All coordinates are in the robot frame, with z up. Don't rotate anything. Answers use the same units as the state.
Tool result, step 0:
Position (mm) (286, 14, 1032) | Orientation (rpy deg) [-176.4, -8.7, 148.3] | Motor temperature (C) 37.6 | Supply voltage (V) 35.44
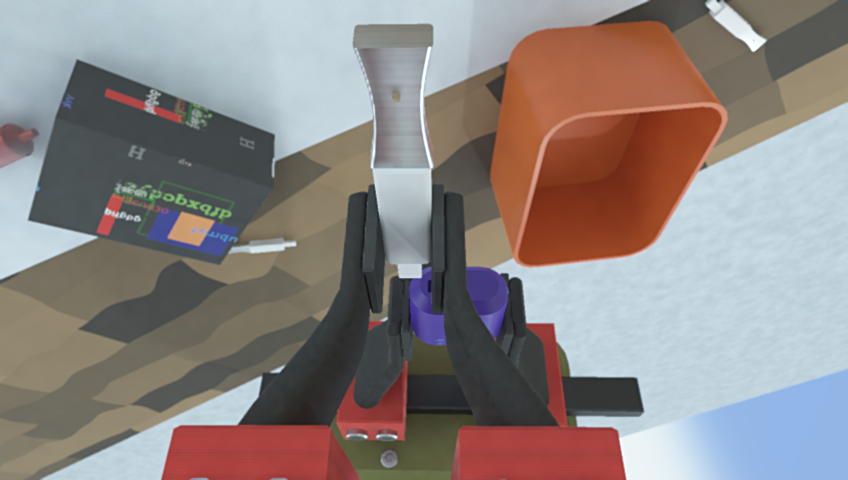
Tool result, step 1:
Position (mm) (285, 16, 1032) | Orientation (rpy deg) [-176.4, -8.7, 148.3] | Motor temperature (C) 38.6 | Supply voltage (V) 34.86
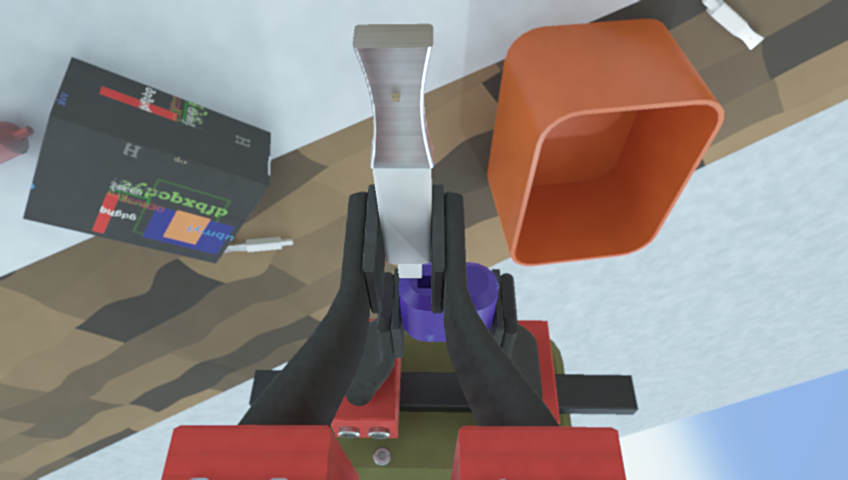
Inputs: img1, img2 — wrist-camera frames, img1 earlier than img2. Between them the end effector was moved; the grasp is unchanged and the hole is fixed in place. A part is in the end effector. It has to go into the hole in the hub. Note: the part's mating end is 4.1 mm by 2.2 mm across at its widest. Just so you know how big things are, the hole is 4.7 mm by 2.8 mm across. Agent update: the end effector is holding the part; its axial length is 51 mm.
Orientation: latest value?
[-176.4, -8.7, 148.3]
